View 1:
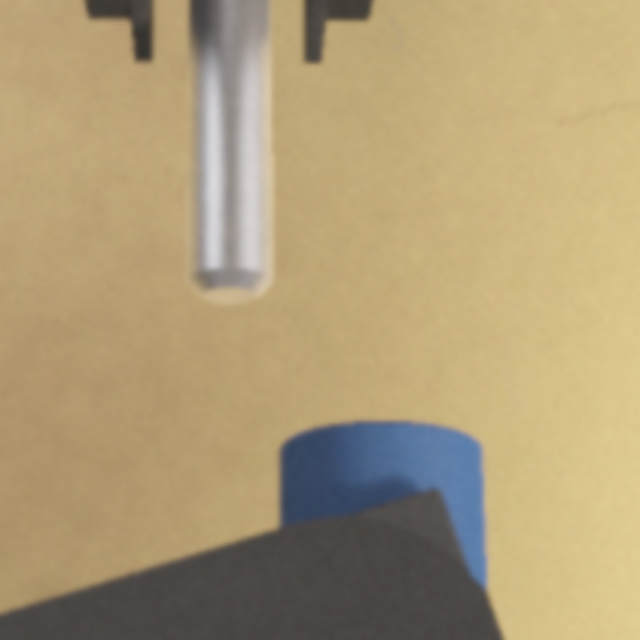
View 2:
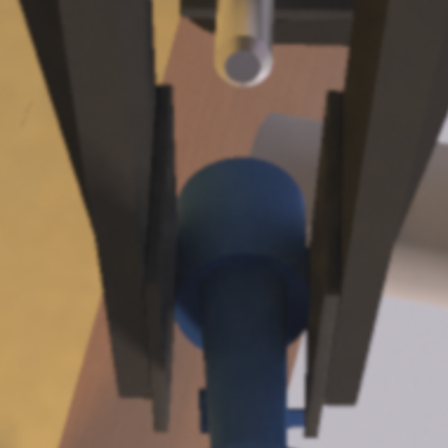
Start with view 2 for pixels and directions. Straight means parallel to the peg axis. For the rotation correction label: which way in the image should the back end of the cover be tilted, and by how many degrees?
Left, 2.8°
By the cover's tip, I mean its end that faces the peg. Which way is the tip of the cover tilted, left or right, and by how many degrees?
Left, 2.8 degrees
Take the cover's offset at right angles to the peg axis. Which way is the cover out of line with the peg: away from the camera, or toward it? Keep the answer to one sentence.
It is out of line away from the camera.
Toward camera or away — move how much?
11.1 mm toward the camera.
